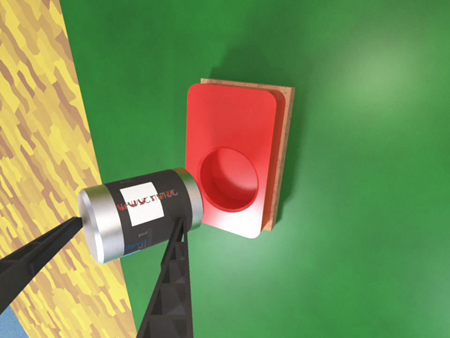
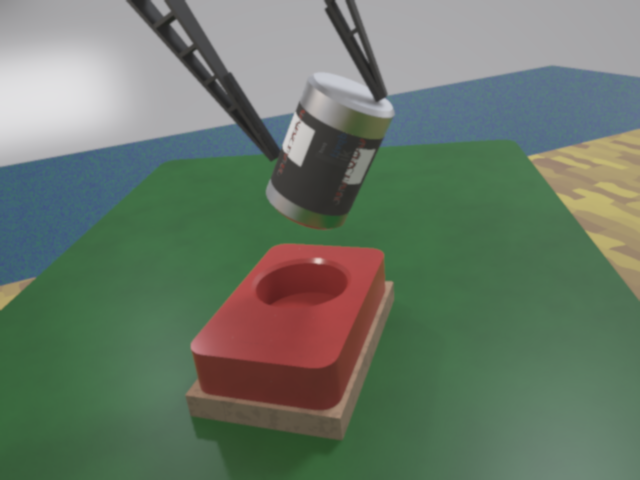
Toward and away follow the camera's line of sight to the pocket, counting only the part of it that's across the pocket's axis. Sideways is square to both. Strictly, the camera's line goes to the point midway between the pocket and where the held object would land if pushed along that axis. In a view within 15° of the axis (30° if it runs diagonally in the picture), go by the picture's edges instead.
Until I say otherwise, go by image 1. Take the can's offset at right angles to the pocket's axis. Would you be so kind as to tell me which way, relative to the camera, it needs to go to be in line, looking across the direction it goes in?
Toward the camera
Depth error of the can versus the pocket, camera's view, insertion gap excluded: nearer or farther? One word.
farther
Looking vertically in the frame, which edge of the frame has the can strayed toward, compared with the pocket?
The top edge
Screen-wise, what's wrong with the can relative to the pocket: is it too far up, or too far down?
It's too far up on the screen.
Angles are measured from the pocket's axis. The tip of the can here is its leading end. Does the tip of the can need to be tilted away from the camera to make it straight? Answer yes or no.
yes
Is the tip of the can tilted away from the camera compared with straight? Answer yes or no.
no
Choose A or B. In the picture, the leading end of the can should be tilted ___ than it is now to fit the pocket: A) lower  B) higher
B
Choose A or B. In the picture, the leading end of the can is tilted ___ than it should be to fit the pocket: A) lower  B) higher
A
